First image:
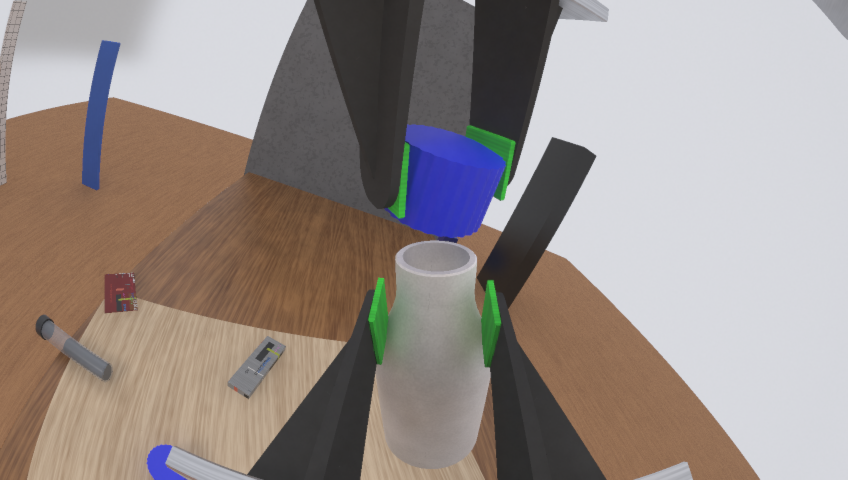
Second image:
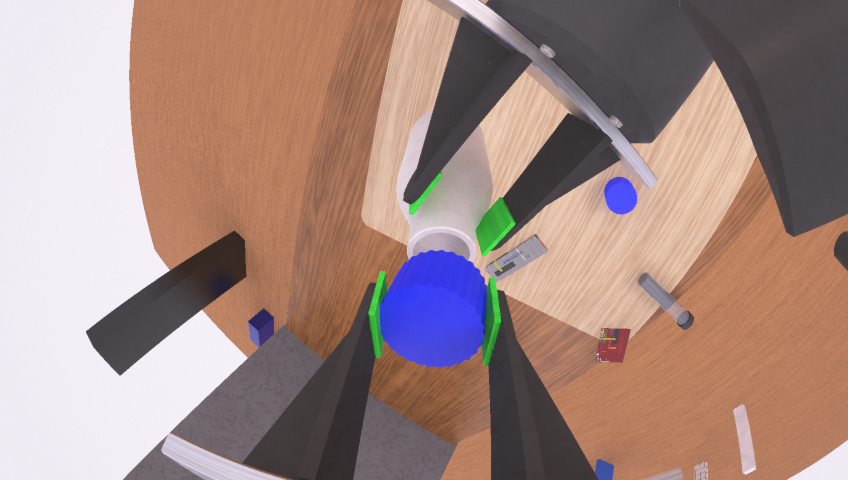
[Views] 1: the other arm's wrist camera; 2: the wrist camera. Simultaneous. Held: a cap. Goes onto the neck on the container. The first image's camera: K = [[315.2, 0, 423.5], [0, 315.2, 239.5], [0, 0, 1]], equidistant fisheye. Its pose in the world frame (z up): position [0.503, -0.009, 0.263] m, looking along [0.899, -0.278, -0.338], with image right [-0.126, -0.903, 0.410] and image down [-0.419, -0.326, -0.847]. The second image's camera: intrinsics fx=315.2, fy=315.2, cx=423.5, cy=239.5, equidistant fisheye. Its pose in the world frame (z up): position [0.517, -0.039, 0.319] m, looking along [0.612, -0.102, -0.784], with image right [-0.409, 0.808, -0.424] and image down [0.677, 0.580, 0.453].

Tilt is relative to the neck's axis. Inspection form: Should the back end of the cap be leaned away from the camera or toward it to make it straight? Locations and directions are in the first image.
The back end should be leaned 11° away from the camera.
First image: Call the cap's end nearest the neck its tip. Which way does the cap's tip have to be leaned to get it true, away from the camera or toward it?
Toward
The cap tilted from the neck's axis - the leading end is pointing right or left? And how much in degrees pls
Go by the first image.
16° left
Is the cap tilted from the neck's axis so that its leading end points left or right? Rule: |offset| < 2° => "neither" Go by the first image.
Left
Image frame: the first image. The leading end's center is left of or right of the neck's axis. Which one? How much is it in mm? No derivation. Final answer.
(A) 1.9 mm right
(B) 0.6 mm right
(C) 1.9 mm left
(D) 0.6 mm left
C
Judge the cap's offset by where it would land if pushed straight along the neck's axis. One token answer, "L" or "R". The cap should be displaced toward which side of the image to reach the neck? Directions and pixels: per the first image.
R
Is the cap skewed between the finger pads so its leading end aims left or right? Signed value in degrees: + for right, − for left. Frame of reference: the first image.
-8
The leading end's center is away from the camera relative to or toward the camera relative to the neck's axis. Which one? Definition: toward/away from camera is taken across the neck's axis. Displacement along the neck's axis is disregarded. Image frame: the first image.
Away
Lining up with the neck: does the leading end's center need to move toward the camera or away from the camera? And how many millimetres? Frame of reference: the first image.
1.9 mm toward
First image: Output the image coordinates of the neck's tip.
x=436, y=255
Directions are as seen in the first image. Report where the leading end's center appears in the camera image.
x=430, y=206
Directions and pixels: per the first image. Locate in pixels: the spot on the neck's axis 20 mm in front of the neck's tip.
x=437, y=194
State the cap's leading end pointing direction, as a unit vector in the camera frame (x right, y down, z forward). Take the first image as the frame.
[-0.27, 0.80, 0.53]
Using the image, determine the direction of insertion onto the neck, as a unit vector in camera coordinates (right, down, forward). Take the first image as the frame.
[0.00, 0.92, 0.38]
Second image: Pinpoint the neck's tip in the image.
x=441, y=254
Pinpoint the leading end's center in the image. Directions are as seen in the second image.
x=440, y=291
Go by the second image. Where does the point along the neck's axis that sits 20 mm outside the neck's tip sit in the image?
x=438, y=296
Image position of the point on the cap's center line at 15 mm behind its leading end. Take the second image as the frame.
x=432, y=318
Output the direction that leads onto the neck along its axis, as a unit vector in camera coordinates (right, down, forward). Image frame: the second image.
[0.08, -0.68, 0.73]
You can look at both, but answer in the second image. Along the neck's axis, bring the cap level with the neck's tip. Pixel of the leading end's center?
x=442, y=259
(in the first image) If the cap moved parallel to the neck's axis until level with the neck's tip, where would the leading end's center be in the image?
x=430, y=253
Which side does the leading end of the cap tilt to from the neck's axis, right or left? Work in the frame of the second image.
Right
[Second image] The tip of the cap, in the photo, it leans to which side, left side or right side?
right
